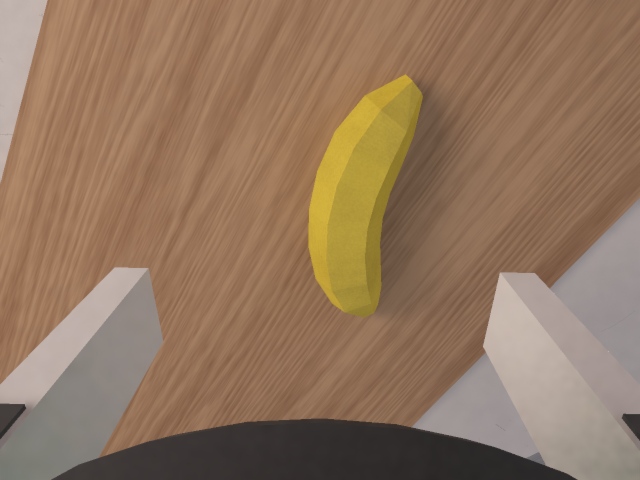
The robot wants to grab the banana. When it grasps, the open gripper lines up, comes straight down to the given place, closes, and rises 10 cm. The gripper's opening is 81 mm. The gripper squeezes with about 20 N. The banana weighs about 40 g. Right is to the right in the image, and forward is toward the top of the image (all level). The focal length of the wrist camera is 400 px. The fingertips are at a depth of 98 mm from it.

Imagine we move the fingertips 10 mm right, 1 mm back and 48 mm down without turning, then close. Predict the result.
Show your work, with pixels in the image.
Open fingertips: (237, 230) and (467, 233)
Their height above the table: 29 mm
Way in: clear.
Between the pads: nothing. They close 4 mm short of it.
Answer: The fingers miss it, and close on air.

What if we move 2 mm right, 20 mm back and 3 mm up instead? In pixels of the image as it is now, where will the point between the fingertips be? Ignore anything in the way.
(332, 380)

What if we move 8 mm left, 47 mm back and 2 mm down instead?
(294, 433)

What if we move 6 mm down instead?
(323, 293)

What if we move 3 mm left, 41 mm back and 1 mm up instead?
(313, 429)

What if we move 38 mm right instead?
(479, 307)

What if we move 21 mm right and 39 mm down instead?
(386, 239)
